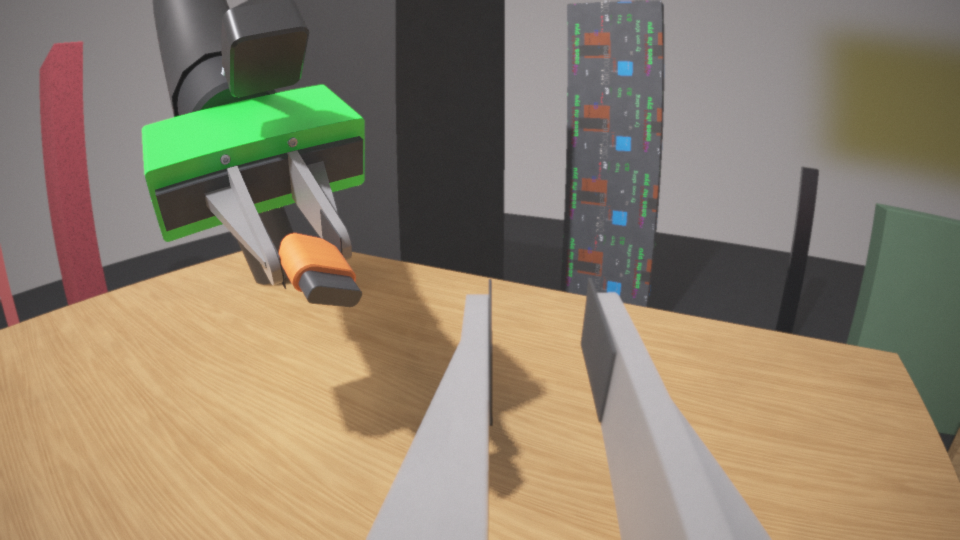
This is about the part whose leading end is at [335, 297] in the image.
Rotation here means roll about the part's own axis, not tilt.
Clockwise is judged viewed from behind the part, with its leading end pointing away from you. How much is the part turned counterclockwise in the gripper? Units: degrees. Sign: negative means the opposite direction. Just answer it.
31.1
